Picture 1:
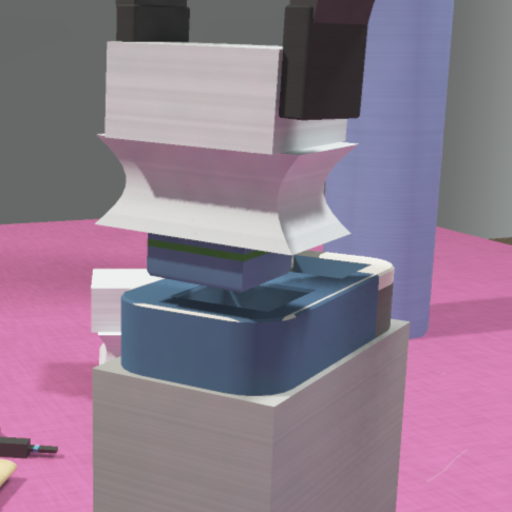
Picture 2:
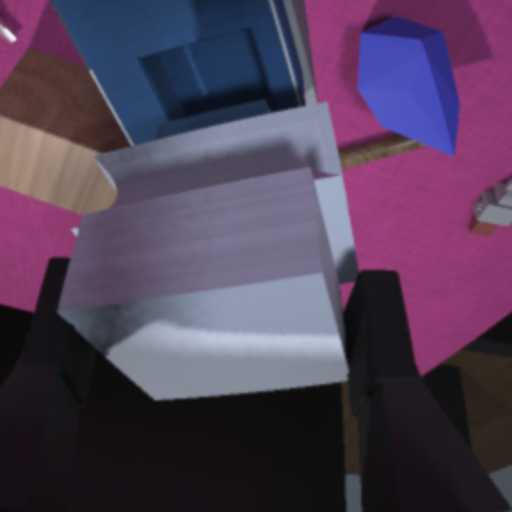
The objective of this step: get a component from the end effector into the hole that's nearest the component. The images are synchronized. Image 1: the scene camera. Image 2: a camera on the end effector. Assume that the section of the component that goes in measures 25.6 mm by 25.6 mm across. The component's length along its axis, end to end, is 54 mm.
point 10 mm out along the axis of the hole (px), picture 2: (208, 115)
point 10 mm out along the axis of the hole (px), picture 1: (245, 254)
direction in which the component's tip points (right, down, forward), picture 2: [0.01, -0.77, 0.63]

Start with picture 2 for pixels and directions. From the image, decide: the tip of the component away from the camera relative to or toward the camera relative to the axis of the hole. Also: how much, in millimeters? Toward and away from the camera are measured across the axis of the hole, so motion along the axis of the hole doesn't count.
away, 12 mm

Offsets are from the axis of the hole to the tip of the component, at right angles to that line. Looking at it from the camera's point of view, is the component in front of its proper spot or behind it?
behind
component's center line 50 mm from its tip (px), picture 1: (231, 62)
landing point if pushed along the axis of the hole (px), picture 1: (218, 303)
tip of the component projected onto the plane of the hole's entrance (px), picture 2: (229, 131)

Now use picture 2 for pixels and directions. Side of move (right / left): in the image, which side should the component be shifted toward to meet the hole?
Left

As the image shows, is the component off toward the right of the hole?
Yes
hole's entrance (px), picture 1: (244, 293)
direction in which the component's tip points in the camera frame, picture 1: [-0.03, 0.96, 0.27]

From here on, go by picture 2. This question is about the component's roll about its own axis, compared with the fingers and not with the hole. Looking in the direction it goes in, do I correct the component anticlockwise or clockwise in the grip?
clockwise

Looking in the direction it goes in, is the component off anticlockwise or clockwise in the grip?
anticlockwise
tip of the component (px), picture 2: (227, 150)

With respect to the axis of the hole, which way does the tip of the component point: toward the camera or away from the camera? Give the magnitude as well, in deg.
away, 1°
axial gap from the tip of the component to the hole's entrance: 7 mm
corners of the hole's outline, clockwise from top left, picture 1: (173, 296), (223, 277), (312, 290), (266, 310)
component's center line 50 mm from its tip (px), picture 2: (219, 334)
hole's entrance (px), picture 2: (212, 89)
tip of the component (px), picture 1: (219, 274)
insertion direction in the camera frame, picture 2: [0.04, -0.78, 0.63]

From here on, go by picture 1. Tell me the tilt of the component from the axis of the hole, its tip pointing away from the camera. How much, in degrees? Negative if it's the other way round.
1
